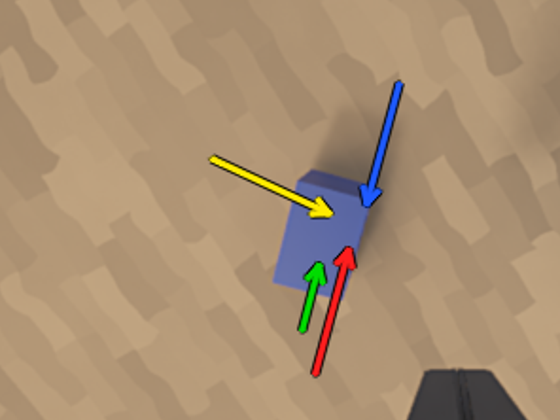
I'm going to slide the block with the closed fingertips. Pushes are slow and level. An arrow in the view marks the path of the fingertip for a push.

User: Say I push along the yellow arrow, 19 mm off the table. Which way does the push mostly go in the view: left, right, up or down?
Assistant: right

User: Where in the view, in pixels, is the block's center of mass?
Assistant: (326, 232)

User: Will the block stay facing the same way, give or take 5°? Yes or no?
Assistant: No
